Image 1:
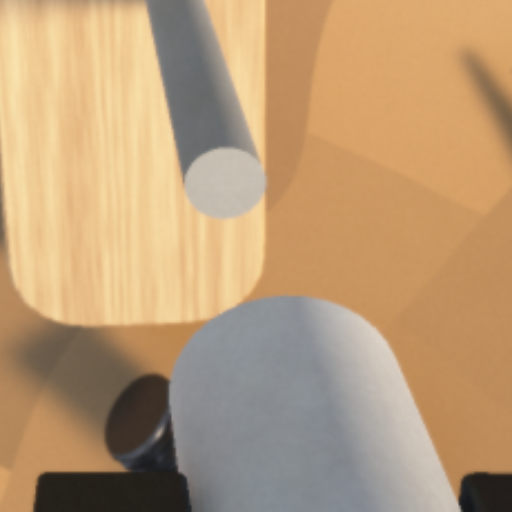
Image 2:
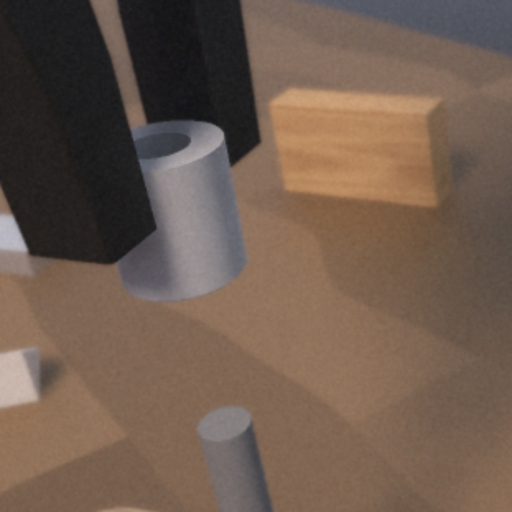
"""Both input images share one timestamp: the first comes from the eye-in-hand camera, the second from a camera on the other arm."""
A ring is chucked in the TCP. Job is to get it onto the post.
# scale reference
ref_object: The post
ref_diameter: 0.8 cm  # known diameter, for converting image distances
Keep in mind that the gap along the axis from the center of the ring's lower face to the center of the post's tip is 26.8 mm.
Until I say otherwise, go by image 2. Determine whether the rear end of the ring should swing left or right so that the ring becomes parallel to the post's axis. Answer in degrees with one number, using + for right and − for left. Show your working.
Leading end at (185, 269)
10 mm back along its center line: (170, 204)
If it were straight, that would be at (168, 204)
The difference has a component of 1.9 px right
At about 7.84 px/mm, that's 1.9 / 7.84 = 0.2 mm
Its rear end leans asin(0.2 / 10) = 1° that way, so its leading end points left
So: -1
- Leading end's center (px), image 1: (283, 391)
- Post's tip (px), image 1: (225, 183)
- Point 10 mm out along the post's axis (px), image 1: (242, 247)
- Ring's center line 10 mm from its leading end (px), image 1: (315, 506)
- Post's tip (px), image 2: (224, 423)
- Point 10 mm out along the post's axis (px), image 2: (210, 369)
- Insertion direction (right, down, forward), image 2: [0.10, 0.88, 0.46]
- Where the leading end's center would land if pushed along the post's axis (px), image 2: (224, 423)
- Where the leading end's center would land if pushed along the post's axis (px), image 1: (225, 183)
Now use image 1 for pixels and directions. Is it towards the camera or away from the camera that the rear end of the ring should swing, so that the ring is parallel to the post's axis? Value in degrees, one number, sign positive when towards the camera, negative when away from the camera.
-1
